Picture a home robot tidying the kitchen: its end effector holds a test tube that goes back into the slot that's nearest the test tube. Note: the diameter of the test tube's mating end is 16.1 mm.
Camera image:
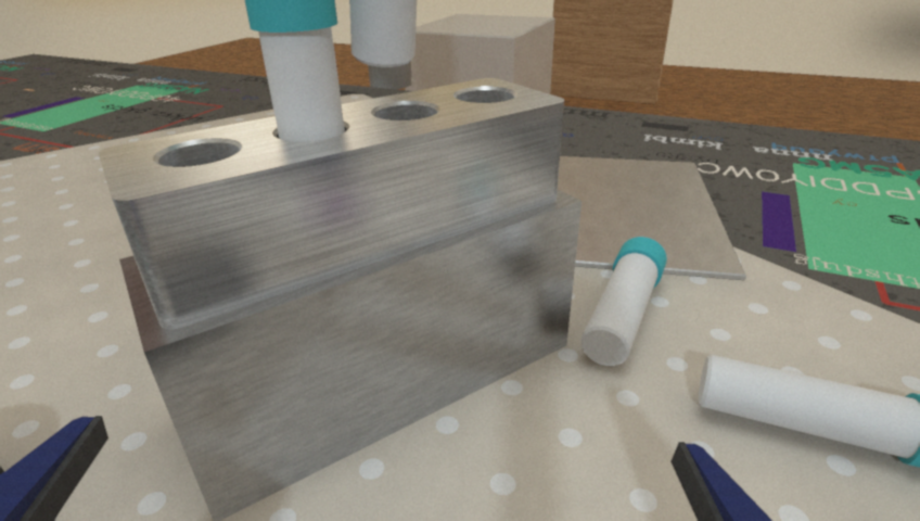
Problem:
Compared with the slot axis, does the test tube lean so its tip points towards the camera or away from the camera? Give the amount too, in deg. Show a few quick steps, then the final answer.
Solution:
If it were straight, the test tube would be seen about 79° from end-on
It's seen about 69° from end-on
Its top leans 79 - 69 = 10° towards the camera, so its tip points away from the camera
Answer: away, 10°

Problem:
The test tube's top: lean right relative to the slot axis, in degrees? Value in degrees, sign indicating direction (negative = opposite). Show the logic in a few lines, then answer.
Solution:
Tip at (383, 56)
10 mm back along its center line: (383, 15)
If it were straight, that would be at (379, 13)
The difference has a component of 3.7 px right
At about 4.1 px/mm, that's 3.7 / 4.1 = 0.9 mm
Its top leans asin(0.9 / 10) = 5° that way, so its tip points left
Answer: 5

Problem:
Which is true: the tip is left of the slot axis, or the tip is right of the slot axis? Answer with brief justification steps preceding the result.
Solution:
Tip at (383, 56), slot at (405, 110)
Gap along the axis ≈ 14.3 mm
Pushed straight in, it lands at (388, 111)
Its miss has a component of 17.4 px left
Scale that way ≈ 3.72 px/mm
Offset = 17.4 / 3.72 = 4.7 mm
Answer: left

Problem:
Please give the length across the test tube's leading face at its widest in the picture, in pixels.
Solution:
57 px

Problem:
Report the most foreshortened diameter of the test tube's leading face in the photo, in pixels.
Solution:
21 px

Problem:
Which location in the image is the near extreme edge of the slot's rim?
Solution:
(406, 119)

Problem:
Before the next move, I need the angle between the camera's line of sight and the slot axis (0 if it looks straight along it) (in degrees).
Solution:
74°

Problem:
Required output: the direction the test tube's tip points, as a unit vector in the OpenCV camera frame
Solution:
[-0.09, 0.76, 0.65]

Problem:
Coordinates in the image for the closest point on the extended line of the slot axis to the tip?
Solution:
(401, 54)

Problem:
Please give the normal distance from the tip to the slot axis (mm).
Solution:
4.7 mm
